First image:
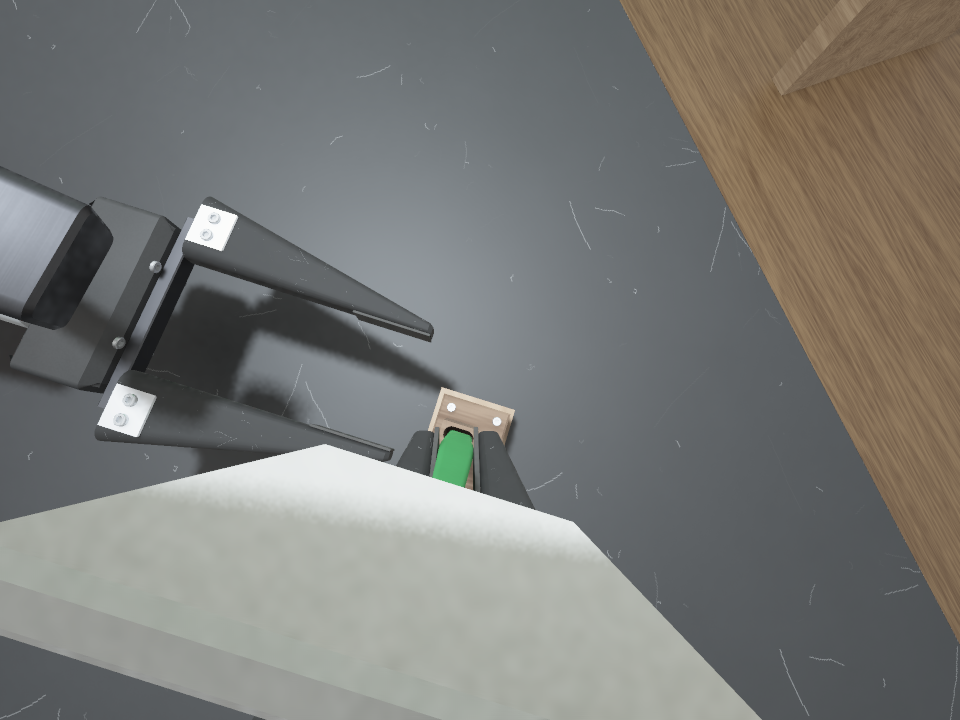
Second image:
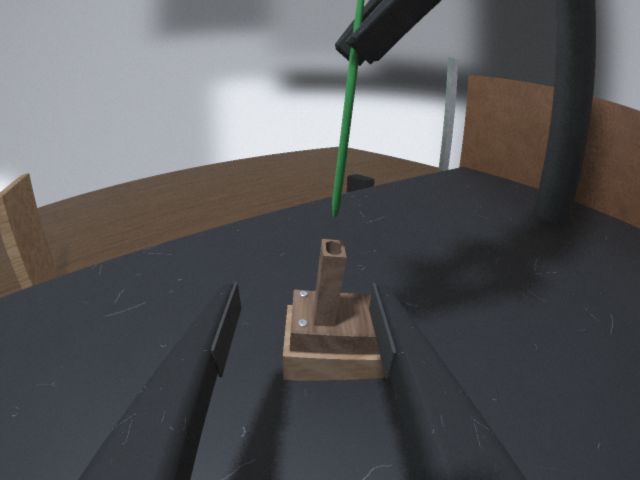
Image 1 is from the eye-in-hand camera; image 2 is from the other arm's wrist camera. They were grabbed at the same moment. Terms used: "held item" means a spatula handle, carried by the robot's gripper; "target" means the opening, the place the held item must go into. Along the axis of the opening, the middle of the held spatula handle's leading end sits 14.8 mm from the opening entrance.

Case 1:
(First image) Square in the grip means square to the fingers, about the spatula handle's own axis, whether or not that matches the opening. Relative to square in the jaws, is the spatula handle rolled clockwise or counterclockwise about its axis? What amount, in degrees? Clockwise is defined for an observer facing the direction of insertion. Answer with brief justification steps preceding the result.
Across its leading end, its midline runs from (453, 433) to (466, 437)
Square in the fingers, that would run from (453, 435) to (467, 435)
So it's rolled about 17° clockwise
Answer: Clockwise, 17 degrees
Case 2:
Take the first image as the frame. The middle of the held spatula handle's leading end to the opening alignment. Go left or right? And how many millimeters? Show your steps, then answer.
Leading end at (460, 435), opening at (458, 436)
Gap along the axis ≈ 14.8 mm
Pushed straight in, it lands at (460, 433)
Its miss has a component of 2.4 px right
Scale that way ≈ 2.47 px/mm
Offset = 2.4 / 2.47 = 1.0 mm
Answer: Left, 1.0 mm
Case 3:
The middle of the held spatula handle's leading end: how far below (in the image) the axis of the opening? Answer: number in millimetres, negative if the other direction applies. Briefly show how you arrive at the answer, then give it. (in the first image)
Leading end at (460, 435), opening at (458, 436)
Gap along the axis ≈ 14.8 mm
Pushed straight in, it lands at (460, 433)
Its miss has a component of 2.8 px up in the image
Scale that way ≈ 2.49 px/mm
Offset = 2.8 / 2.49 = 1.1 mm
Answer: -1.1
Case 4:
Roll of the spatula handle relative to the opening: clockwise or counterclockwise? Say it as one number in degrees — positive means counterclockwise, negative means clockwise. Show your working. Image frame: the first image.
Across its leading end, its midline runs from (453, 433) to (466, 437)
Matched to the opening, that would run from (453, 433) to (466, 437)
So it's rolled about 0°
Answer: 0
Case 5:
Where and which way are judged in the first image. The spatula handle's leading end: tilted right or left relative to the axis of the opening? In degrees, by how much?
0 degrees
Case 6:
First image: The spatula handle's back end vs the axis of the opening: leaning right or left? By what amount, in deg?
0 degrees
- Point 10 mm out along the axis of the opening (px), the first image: (457, 438)
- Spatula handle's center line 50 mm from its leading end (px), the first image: (457, 446)
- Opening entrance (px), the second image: (333, 247)
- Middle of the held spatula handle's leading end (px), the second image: (334, 214)
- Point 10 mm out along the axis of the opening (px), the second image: (336, 226)
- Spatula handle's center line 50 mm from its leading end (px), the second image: (350, 90)
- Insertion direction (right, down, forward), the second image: [-0.10, 0.89, 0.44]
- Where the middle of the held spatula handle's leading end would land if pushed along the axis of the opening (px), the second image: (330, 246)
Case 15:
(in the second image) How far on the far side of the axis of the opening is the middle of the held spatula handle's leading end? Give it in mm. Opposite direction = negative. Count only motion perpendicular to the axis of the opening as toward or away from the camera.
0.4
